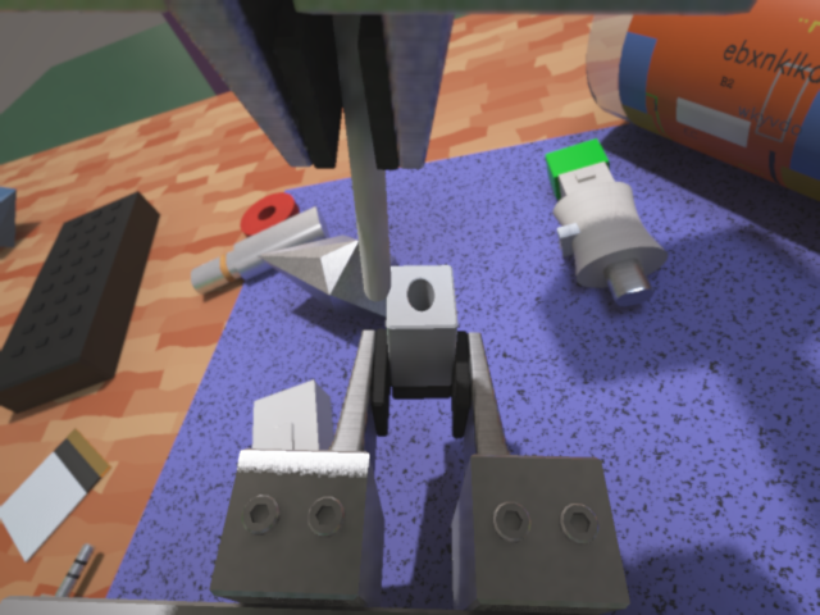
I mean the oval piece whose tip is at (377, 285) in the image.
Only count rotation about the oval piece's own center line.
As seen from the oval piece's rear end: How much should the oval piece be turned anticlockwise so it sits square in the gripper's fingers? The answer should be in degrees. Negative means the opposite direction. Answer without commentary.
-3
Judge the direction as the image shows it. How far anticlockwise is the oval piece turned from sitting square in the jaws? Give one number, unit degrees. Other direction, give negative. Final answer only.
3
